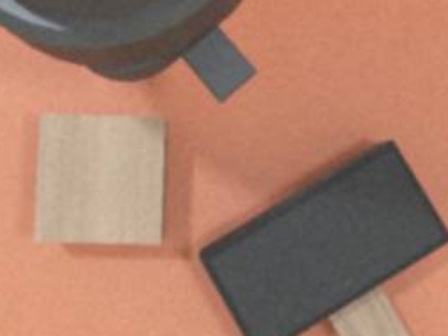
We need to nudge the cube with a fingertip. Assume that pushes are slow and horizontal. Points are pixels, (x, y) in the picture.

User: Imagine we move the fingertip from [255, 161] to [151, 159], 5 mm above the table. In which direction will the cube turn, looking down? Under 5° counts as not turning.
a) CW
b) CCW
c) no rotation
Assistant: b

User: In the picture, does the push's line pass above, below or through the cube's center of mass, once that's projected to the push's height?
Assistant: Above it

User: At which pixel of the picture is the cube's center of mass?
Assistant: [106, 178]

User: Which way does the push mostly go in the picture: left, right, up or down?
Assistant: left
